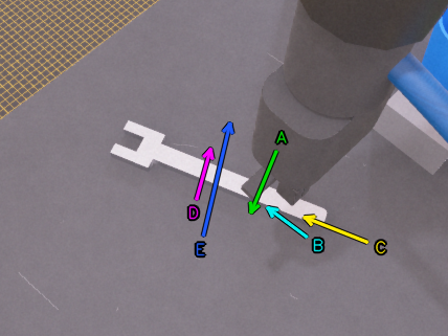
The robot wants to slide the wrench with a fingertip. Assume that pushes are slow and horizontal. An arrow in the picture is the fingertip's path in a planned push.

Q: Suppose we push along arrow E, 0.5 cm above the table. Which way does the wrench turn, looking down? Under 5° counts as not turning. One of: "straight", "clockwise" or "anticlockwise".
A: anticlockwise
